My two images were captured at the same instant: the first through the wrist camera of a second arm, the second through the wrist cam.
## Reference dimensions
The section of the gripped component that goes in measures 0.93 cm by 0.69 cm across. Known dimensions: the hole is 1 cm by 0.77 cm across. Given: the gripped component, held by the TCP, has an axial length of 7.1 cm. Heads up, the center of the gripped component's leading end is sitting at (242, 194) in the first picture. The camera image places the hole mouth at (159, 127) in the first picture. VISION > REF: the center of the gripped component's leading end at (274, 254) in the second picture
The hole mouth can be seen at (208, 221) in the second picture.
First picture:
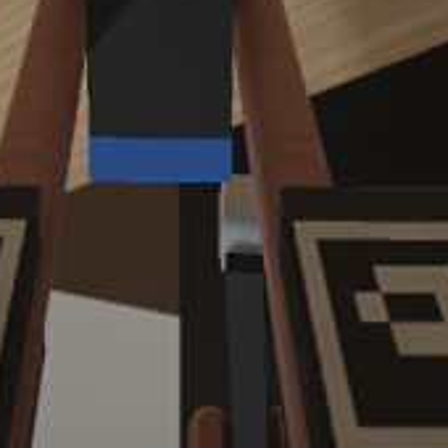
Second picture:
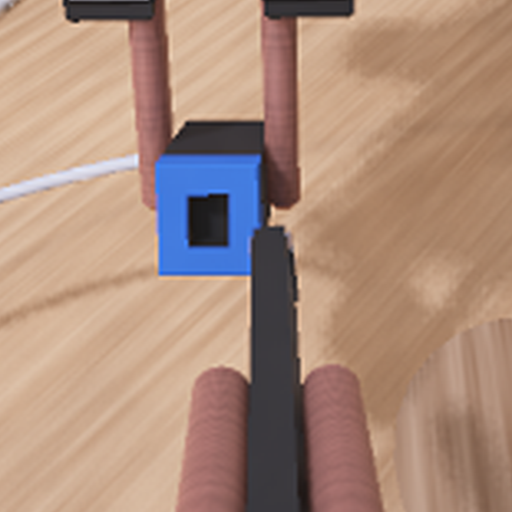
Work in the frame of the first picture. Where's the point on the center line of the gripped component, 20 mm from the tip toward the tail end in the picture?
(246, 305)
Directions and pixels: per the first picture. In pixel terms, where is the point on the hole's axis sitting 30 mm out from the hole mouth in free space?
(159, 314)
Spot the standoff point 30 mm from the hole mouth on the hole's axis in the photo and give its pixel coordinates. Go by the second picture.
(184, 286)
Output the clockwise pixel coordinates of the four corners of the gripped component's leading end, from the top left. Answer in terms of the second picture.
(255, 236), (287, 232), (292, 271), (261, 275)
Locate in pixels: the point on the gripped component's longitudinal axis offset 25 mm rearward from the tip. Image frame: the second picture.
(276, 331)
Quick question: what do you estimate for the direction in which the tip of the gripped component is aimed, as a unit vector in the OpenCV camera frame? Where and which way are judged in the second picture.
[0.00, -0.21, 0.98]
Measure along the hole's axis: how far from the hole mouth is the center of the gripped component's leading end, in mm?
12.0 mm
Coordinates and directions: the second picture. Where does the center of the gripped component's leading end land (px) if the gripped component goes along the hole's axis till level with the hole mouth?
(277, 230)
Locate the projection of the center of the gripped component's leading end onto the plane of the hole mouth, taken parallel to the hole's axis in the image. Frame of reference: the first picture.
(243, 120)
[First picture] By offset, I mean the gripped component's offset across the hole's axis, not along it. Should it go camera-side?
Yes.
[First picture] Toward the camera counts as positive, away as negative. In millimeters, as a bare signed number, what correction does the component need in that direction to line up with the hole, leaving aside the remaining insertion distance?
2.7
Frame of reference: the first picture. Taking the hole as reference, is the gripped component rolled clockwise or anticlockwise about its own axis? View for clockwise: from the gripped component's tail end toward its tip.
anticlockwise
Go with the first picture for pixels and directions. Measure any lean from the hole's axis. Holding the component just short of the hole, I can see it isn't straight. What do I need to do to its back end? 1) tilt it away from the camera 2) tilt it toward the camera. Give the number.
2
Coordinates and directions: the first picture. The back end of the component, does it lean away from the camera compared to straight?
Yes
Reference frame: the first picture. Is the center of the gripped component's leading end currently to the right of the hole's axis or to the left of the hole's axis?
right
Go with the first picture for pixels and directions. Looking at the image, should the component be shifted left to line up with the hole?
Yes
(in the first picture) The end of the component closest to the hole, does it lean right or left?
It leans left.
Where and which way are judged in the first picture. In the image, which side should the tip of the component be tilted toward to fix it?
Right
